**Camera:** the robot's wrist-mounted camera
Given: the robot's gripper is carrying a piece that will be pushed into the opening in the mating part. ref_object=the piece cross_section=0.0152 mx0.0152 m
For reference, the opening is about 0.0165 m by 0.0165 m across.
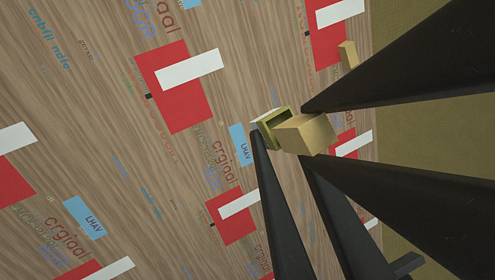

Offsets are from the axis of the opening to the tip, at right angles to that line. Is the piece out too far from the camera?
Yes
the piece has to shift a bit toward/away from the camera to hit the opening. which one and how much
toward, 2 mm
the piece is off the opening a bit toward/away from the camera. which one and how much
away, 2 mm
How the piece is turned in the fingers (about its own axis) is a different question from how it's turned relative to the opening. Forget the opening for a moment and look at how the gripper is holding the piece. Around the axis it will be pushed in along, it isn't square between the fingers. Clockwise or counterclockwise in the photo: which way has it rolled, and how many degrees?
counterclockwise, 29.9 degrees
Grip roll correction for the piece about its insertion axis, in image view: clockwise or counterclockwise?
clockwise
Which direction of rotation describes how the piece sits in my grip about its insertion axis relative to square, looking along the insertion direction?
Counterclockwise
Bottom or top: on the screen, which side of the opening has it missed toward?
bottom
